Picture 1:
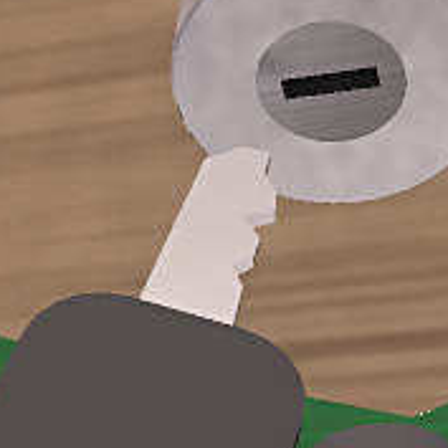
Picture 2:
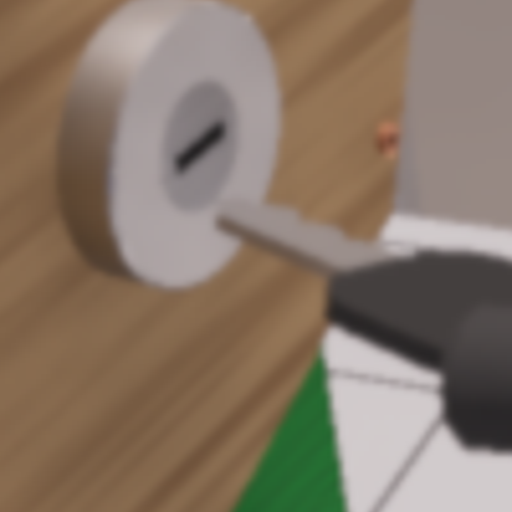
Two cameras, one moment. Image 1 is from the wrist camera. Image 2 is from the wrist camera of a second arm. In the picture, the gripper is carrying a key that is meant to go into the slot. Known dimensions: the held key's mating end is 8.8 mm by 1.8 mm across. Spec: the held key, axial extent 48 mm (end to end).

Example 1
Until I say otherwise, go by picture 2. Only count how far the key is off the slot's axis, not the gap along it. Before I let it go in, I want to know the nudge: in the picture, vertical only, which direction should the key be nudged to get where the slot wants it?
Up
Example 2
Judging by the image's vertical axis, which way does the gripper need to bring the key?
Up
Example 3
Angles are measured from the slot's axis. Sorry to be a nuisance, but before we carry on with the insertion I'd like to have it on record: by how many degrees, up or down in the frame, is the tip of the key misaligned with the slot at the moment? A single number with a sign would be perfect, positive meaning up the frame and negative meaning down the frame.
+8°
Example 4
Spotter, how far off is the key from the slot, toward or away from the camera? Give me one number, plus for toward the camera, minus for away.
+4.9 mm
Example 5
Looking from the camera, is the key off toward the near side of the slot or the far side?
Near side
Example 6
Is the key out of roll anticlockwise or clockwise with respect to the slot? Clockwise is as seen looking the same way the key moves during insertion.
clockwise
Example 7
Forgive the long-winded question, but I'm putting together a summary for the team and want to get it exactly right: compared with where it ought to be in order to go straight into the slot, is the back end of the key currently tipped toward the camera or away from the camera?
Toward
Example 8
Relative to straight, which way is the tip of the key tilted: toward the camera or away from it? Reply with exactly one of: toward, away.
away
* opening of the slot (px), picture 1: (330, 83)
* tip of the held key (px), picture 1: (257, 156)
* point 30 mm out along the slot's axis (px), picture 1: (322, 289)
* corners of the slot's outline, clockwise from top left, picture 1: (280, 79), (376, 65), (381, 86), (285, 99)
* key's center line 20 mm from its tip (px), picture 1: (194, 300)
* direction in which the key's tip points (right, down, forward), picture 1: [0.39, -0.62, 0.68]
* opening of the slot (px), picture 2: (200, 147)
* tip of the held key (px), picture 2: (227, 206)
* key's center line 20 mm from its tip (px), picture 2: (361, 264)
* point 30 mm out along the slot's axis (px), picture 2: (437, 195)
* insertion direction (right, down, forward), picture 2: [-0.84, -0.17, 0.52]
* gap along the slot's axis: 8.2 mm
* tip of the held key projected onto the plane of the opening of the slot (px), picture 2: (164, 192)
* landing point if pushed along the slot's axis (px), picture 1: (261, 106)
